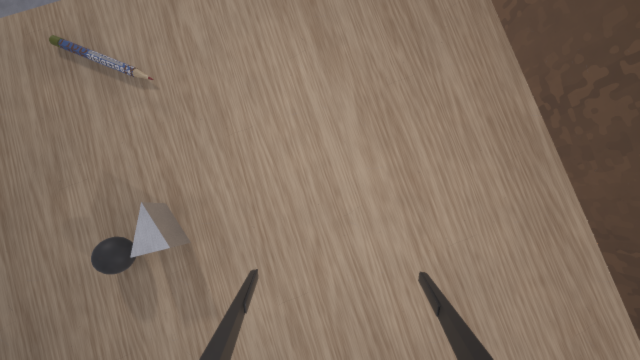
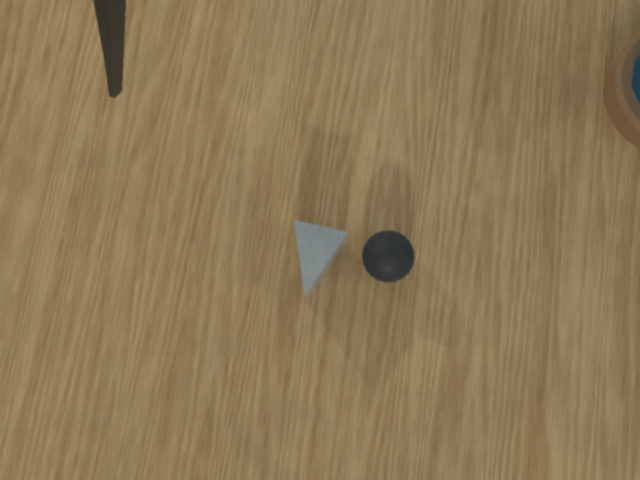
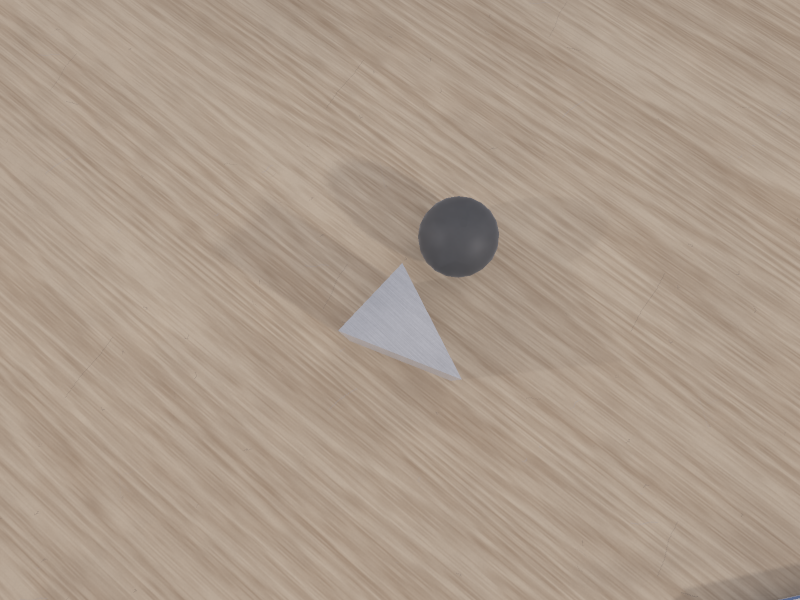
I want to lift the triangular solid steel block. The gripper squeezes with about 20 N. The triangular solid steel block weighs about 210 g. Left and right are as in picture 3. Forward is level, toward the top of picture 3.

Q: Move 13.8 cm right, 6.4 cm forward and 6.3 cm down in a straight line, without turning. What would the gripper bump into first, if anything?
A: Nothing
